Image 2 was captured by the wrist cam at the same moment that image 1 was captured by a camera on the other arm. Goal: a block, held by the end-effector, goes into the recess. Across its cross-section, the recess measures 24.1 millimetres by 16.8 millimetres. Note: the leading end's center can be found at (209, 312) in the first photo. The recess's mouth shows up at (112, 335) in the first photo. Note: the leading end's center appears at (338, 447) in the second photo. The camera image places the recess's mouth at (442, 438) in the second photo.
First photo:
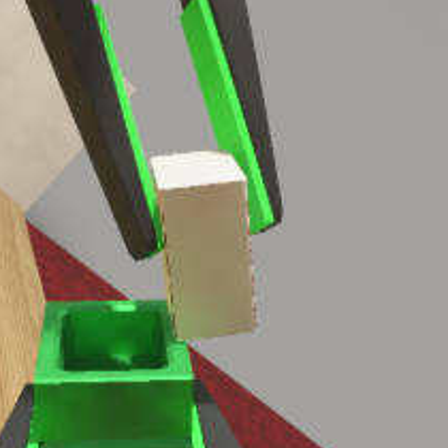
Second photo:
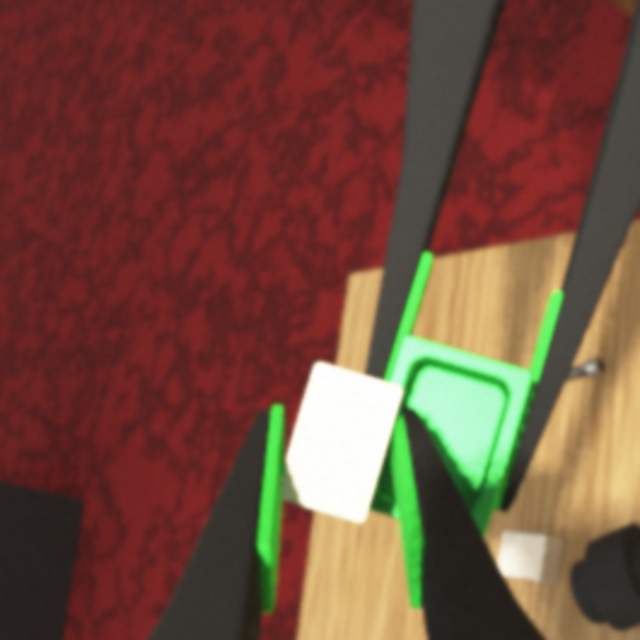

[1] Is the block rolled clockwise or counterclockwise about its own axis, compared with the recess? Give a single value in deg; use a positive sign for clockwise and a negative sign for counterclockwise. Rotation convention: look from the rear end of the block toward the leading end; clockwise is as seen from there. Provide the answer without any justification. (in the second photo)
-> -1
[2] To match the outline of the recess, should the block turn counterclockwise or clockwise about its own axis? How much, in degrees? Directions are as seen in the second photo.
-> clockwise, 1°
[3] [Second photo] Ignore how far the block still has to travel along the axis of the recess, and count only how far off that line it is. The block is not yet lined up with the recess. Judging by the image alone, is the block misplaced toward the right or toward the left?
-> Toward the left
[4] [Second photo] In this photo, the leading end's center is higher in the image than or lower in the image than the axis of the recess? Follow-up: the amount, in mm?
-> lower, 1.7 mm
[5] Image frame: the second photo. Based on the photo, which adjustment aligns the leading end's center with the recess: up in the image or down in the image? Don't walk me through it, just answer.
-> up
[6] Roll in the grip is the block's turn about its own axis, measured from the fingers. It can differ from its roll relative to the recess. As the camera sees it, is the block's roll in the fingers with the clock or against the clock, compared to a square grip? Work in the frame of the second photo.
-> with the clock
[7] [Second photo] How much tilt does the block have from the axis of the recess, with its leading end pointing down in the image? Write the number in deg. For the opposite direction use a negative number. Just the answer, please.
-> -2
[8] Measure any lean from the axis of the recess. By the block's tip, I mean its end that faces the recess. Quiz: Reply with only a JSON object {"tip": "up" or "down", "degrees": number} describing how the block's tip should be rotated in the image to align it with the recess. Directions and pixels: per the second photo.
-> {"tip": "down", "degrees": 2}
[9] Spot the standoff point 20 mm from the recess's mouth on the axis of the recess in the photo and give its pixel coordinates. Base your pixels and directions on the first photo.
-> (109, 214)
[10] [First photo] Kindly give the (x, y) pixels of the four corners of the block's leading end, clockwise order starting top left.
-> (165, 294), (238, 285), (257, 332), (175, 342)
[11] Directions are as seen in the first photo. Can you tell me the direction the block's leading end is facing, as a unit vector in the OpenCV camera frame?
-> [0.11, 0.90, 0.43]
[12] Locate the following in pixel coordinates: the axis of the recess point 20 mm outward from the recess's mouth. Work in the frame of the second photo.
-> (443, 428)
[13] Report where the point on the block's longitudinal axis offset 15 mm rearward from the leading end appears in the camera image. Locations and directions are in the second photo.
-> (339, 444)
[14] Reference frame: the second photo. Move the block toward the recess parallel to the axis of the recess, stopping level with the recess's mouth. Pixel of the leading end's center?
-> (339, 448)
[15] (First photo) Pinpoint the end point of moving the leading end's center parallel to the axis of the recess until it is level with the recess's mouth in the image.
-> (208, 316)
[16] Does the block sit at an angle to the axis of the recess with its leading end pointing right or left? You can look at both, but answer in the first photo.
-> right
